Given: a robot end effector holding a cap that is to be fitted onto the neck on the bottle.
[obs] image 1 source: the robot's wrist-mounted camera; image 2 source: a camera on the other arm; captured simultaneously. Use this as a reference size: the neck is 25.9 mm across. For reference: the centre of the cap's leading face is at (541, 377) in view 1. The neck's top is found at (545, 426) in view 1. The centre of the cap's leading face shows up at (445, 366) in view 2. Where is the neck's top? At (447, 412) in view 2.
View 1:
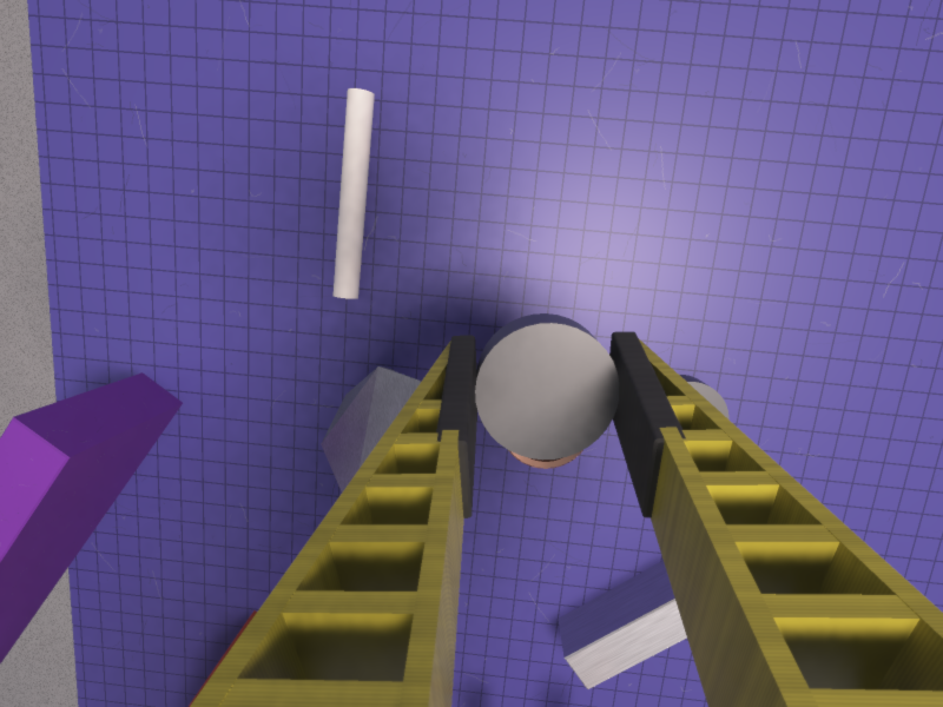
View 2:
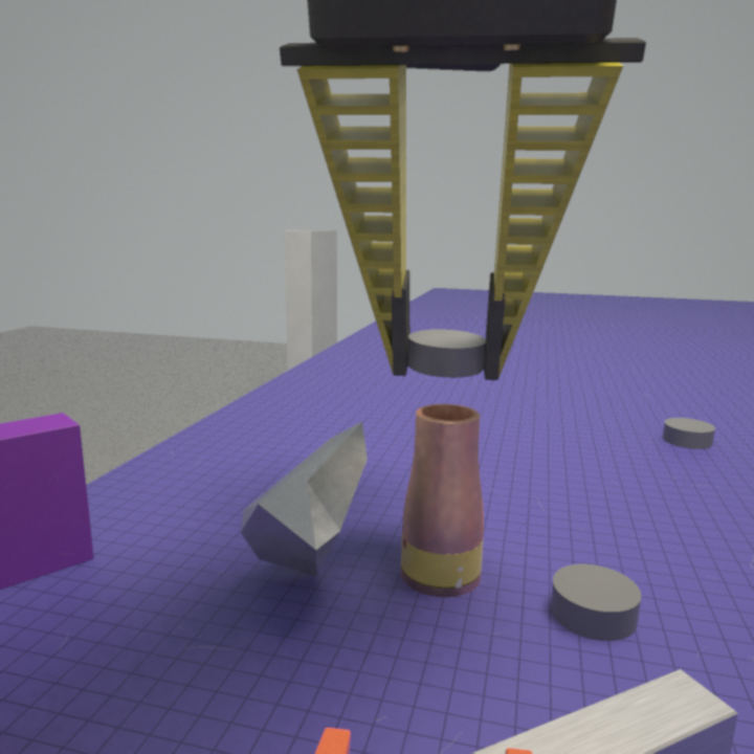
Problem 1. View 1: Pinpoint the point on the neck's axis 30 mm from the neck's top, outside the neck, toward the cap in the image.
(556, 470)
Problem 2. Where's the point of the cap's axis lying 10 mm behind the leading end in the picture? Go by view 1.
(545, 390)
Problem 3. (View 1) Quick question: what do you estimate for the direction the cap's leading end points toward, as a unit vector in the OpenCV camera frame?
[0.03, -0.25, 0.97]
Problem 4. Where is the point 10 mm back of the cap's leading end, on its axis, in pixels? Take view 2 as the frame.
(446, 343)
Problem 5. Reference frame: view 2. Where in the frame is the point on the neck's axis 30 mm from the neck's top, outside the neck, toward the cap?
(451, 339)
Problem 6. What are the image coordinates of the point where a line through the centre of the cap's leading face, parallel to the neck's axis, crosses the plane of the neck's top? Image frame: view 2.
(444, 400)
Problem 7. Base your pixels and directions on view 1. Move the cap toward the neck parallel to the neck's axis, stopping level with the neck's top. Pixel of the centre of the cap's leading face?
(537, 364)
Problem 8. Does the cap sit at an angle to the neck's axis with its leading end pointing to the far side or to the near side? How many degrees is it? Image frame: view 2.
far side, 3 deg
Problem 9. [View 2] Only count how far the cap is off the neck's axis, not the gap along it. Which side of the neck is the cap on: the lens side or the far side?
the far side
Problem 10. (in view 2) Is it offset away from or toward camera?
Away
